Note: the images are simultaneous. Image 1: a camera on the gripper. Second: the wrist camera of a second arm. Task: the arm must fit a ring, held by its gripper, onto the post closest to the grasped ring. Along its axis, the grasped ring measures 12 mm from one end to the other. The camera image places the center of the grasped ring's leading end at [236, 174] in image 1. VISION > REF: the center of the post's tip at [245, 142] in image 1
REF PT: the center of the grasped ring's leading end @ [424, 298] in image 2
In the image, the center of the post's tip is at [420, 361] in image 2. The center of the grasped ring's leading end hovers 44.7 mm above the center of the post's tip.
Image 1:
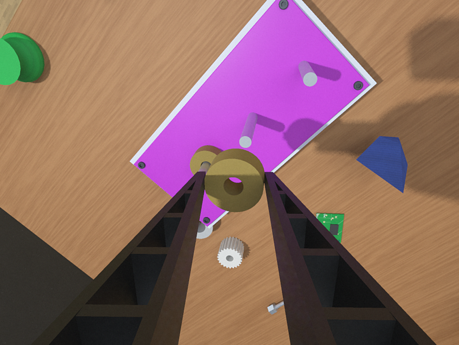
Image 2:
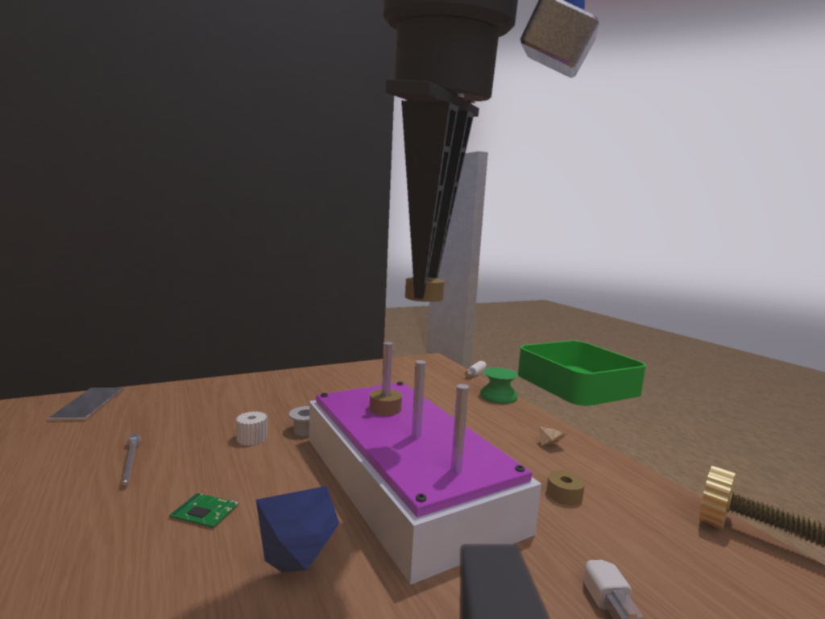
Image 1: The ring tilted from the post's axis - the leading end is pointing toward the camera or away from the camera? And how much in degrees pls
0°
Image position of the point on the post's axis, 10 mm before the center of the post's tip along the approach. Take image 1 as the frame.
[243, 148]
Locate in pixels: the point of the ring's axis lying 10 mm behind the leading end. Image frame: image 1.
[234, 183]
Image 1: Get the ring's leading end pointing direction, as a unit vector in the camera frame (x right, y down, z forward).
[0.14, -0.42, 0.90]
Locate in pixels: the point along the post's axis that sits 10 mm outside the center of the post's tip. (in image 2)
[421, 348]
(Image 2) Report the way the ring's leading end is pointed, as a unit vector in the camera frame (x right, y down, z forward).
[-0.05, 0.98, 0.20]
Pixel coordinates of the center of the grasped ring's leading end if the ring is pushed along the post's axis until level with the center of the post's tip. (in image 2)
[420, 362]
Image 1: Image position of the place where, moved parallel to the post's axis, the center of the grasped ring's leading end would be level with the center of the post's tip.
[246, 142]
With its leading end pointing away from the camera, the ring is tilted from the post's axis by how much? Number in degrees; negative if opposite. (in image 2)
0
